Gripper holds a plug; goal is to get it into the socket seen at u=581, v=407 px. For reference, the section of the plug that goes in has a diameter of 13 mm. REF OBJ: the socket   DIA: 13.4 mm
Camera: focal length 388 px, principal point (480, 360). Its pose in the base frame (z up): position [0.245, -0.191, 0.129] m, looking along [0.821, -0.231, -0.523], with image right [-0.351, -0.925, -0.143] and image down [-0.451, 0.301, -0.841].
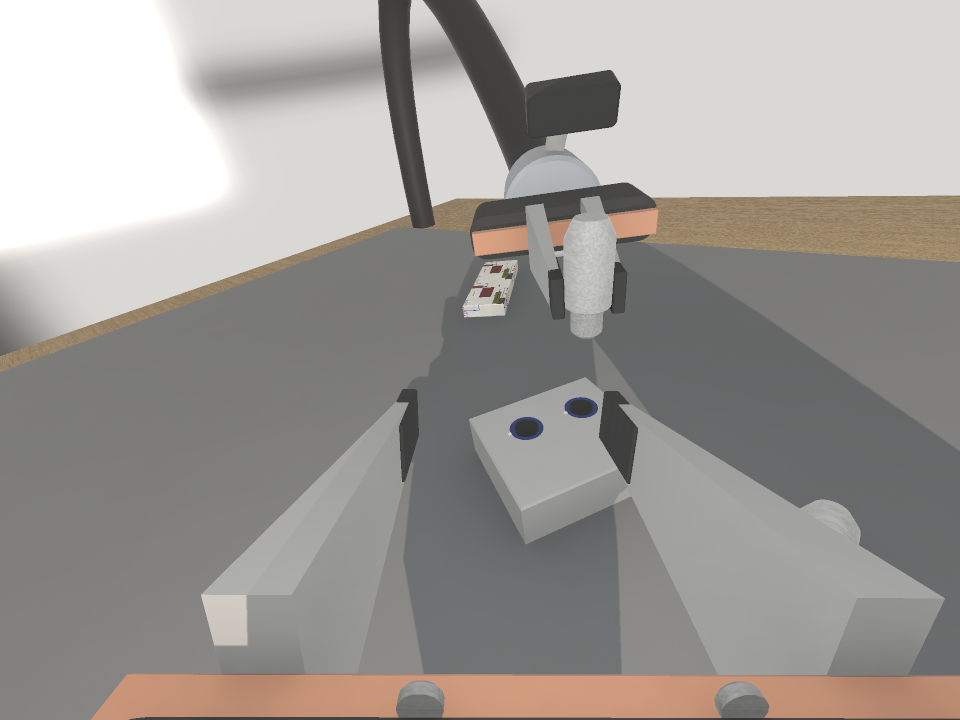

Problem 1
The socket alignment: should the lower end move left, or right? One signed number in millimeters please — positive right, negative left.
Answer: -2.5
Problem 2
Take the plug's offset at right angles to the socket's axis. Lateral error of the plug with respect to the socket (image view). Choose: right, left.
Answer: Right
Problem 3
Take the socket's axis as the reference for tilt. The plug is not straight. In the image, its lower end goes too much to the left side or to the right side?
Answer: left
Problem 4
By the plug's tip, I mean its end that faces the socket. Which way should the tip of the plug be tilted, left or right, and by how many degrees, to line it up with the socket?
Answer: Right, 2 degrees
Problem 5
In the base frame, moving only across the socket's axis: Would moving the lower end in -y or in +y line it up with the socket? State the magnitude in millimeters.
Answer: 7.0 mm -y
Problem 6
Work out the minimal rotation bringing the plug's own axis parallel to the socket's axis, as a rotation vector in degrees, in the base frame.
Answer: [-1, 2, 0]
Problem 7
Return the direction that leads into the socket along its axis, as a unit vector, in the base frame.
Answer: [0.00, 0.00, -1.00]
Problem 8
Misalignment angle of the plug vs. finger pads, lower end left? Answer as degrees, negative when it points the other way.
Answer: 2
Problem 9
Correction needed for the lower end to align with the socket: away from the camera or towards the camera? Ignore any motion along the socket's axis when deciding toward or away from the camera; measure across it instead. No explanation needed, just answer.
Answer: away
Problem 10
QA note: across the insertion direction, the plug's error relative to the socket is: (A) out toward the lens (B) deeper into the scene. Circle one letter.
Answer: A
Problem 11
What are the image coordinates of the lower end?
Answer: (586, 333)
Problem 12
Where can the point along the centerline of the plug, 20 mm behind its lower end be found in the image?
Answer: (587, 289)
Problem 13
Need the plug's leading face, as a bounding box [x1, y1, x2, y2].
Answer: [575, 327, 597, 338]
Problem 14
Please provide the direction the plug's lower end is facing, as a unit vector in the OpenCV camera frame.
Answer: [0.12, 0.83, 0.55]
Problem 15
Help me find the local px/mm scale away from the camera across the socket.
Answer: 1.2
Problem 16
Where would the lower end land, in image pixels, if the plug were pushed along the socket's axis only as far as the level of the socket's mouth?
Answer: (586, 428)
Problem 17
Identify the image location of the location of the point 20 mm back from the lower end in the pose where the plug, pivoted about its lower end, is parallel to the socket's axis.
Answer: (586, 289)
